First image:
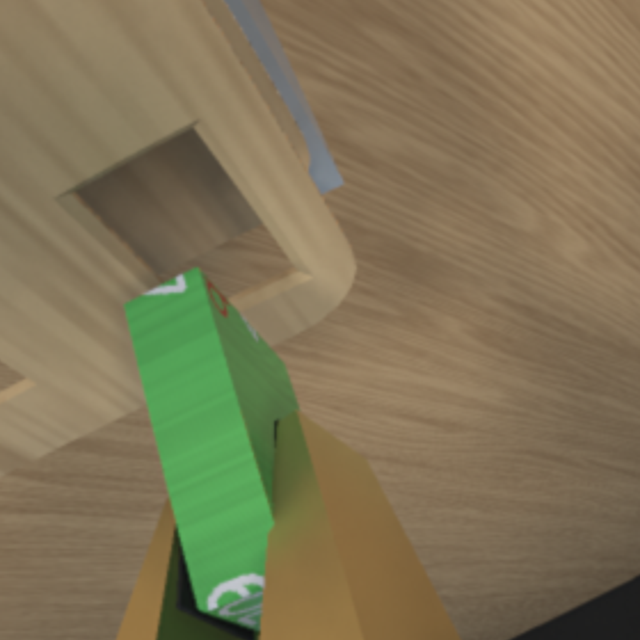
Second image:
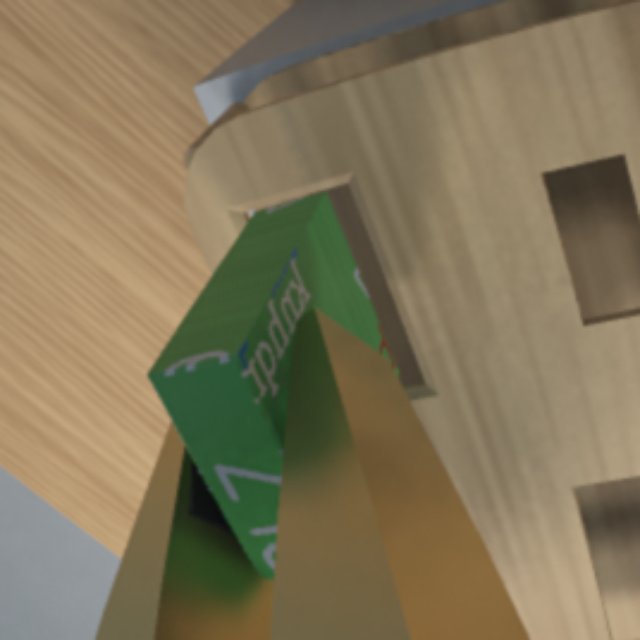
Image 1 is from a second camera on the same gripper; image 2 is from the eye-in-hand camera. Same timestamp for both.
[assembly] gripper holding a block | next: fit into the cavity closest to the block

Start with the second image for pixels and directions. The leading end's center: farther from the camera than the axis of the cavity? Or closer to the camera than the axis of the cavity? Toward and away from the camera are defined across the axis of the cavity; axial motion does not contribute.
Closer
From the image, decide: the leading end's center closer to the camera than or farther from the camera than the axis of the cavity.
Closer
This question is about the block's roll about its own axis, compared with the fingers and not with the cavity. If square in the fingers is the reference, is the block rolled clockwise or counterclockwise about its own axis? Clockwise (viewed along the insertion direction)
Clockwise
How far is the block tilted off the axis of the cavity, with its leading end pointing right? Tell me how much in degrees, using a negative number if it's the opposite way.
0
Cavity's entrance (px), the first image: (197, 240)
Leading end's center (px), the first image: (210, 333)
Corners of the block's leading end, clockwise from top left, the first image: (127, 302), (195, 267), (280, 360), (222, 387)
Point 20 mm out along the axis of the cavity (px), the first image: (228, 343)
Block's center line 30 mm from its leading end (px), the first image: (260, 503)
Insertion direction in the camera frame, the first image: [-0.28, -0.89, 0.37]
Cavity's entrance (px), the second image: (336, 304)
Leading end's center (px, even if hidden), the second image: (330, 293)
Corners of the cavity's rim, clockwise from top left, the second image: (241, 215), (346, 185), (425, 388), (327, 407)
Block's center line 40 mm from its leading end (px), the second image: (265, 444)
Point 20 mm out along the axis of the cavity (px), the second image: (311, 365)
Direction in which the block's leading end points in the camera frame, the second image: [0.22, -0.57, 0.79]
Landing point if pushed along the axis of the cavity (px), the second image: (344, 260)
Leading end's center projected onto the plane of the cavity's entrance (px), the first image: (194, 276)
